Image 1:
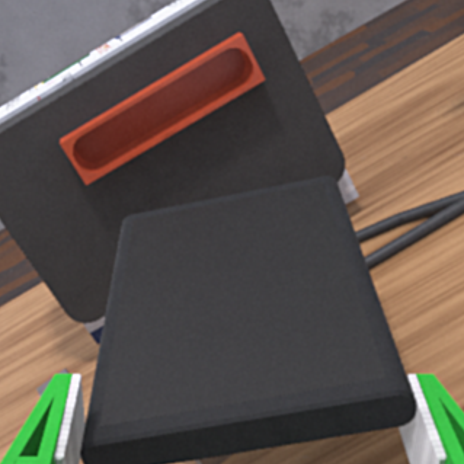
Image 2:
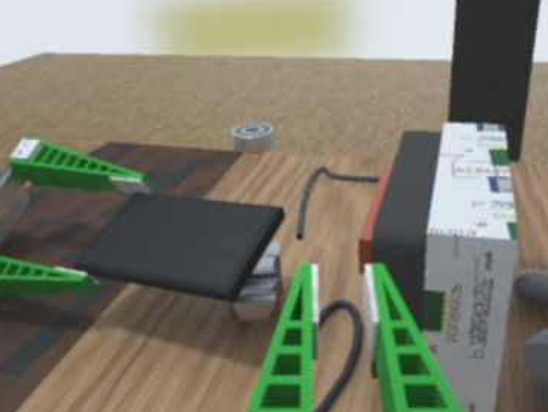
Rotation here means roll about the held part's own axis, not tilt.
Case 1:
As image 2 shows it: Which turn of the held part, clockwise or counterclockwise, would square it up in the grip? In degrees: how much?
counterclockwise, 12°
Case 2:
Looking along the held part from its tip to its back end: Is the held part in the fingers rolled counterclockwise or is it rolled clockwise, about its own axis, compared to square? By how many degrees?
clockwise, 12°
